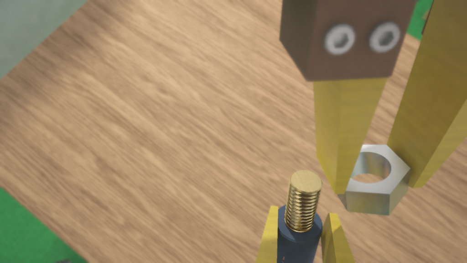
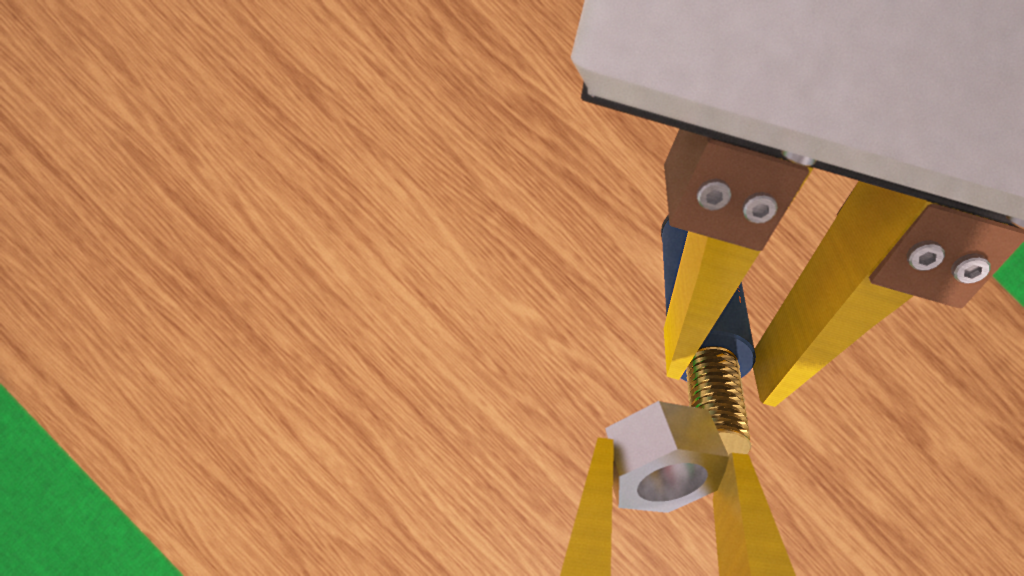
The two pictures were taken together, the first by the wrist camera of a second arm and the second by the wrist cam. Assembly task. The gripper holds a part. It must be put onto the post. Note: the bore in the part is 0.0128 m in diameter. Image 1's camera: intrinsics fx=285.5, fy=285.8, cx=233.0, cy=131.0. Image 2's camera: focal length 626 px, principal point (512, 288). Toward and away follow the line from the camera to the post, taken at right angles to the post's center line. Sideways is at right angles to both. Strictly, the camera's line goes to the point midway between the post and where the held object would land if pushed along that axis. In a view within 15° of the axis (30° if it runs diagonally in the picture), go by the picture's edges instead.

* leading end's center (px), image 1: (367, 188)
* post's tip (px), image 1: (306, 180)
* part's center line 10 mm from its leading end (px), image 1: (367, 167)
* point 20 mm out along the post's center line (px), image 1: (314, 136)
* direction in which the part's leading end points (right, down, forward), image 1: [0.29, 0.76, 0.58]
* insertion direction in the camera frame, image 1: [0.01, 0.81, 0.59]
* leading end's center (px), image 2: (654, 434)
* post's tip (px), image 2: (722, 448)
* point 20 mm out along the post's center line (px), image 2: (733, 541)
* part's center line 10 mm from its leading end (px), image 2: (671, 482)
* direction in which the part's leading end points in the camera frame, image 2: [-0.14, -0.67, 0.73]
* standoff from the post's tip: 6.8 mm
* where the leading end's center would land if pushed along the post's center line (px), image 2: (653, 405)
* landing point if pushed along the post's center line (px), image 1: (362, 202)
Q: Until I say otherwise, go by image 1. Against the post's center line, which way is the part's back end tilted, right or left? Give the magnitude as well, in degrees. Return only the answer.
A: left, 14°
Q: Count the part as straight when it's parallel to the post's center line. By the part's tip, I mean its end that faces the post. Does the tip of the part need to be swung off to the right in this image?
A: No.
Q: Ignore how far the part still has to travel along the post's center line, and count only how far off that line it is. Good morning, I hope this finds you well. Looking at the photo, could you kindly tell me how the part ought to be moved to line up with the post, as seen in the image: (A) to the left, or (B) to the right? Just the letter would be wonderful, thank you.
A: A
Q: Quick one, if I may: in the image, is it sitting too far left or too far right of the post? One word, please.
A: right
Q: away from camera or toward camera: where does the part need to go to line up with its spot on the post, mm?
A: away from camera, 2.0 mm
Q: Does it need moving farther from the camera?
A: Yes.
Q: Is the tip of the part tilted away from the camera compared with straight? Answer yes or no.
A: yes
